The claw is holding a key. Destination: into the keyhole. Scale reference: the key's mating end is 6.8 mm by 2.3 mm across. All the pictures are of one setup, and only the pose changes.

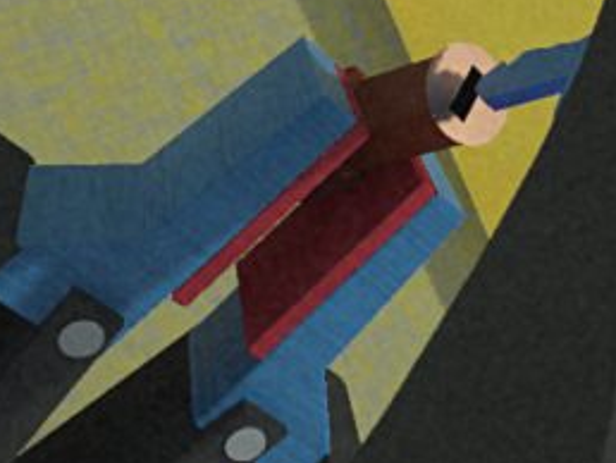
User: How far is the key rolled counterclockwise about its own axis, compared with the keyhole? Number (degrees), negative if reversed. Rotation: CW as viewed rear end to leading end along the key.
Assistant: 0
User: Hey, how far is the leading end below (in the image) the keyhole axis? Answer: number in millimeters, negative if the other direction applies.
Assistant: 0
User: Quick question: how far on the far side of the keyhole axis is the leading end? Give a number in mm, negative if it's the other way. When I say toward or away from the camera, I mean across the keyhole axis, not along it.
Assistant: 0
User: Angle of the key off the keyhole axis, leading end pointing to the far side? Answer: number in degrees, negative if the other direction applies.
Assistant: 5

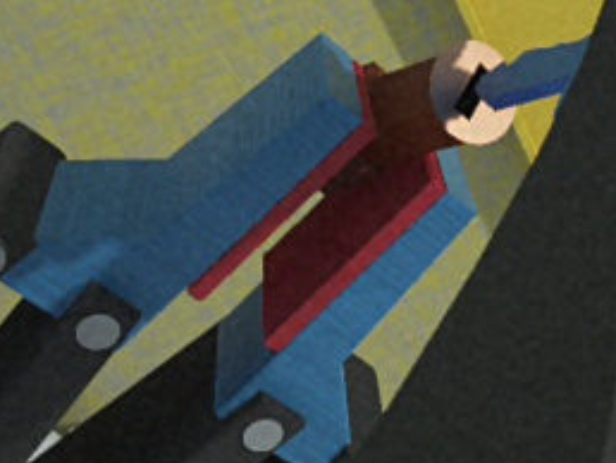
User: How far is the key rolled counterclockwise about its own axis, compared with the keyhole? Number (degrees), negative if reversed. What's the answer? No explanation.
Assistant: 0
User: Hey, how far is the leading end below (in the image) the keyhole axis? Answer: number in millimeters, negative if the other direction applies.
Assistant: 0
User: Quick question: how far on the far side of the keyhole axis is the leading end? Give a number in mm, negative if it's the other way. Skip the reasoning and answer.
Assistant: 0
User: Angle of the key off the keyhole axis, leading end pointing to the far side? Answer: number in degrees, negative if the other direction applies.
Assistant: 0

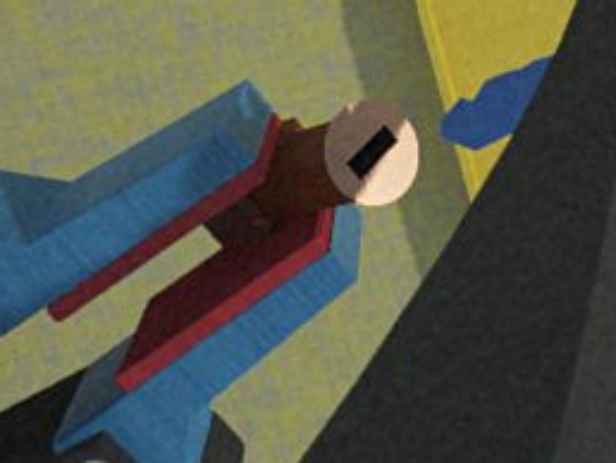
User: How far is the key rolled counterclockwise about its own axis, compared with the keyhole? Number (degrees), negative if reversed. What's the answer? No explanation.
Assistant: 31
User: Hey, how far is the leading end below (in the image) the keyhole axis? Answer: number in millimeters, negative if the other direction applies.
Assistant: 0
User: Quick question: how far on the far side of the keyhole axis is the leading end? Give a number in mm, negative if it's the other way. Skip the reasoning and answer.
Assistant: 0
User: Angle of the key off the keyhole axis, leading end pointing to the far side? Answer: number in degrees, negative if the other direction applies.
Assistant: -19

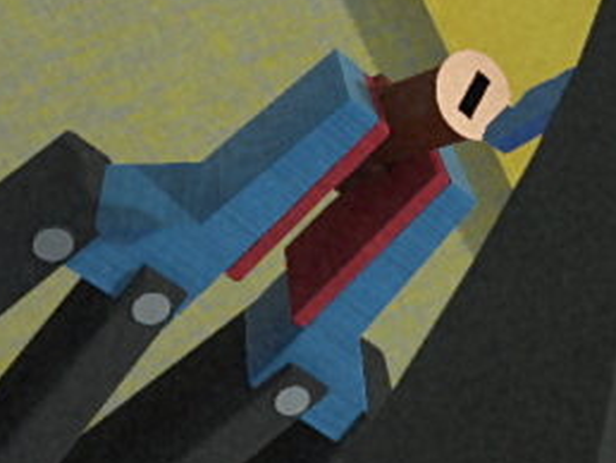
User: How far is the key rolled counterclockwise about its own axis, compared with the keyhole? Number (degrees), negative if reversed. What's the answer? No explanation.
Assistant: 0
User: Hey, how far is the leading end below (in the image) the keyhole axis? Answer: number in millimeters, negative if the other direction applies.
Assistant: 6
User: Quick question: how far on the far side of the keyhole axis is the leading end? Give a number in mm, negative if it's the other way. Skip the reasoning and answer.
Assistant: -18
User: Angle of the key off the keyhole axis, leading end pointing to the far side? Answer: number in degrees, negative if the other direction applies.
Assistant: -4

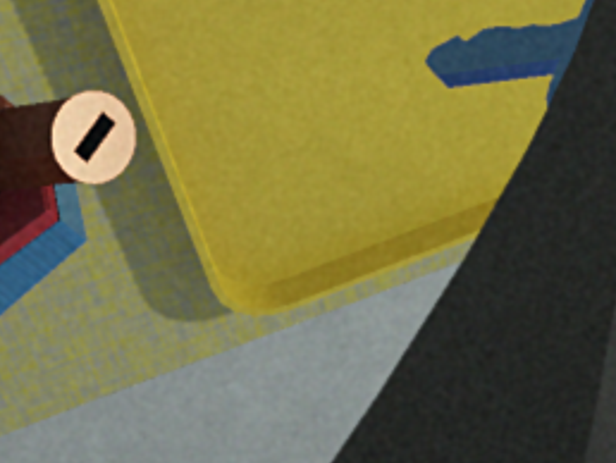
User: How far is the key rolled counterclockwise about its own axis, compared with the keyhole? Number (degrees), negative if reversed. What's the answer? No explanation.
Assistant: 0
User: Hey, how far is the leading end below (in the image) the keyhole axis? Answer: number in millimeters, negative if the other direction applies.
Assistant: -4
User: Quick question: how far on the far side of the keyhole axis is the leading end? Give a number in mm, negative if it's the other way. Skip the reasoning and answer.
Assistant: -2
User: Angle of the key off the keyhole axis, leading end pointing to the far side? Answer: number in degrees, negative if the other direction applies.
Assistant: 0

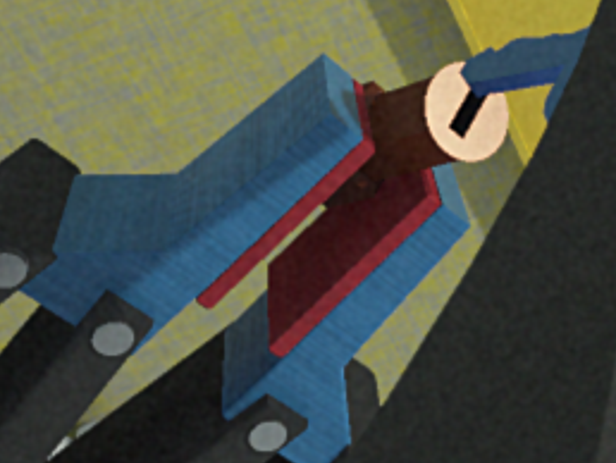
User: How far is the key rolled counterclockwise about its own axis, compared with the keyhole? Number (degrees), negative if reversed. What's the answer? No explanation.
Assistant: -4
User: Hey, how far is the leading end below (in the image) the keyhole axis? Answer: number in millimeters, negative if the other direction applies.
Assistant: -5
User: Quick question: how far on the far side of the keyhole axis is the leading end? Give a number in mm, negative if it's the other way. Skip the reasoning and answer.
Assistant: -6
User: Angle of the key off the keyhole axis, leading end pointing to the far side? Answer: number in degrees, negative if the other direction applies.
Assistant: -3

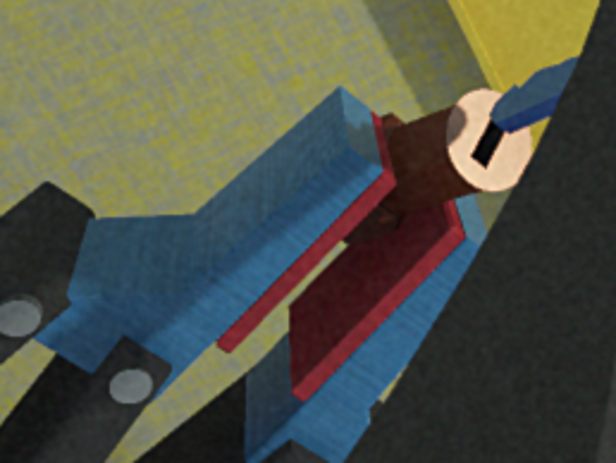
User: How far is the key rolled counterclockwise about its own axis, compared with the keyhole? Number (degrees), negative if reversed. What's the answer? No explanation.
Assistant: 0
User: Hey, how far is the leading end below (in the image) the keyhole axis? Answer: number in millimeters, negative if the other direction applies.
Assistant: -3
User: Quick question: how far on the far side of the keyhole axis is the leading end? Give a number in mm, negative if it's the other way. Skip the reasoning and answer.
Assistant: -2
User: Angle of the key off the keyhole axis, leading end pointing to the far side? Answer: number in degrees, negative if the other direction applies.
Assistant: 0

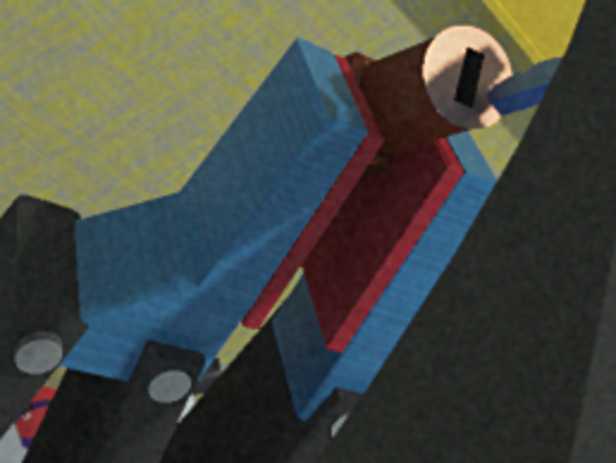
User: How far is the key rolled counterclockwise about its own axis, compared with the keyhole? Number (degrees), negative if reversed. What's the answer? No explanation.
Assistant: -30
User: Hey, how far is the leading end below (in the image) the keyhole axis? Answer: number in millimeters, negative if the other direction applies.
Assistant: 3
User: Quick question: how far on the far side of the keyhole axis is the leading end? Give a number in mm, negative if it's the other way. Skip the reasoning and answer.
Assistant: 2
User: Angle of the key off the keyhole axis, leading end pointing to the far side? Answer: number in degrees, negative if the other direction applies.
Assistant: 1
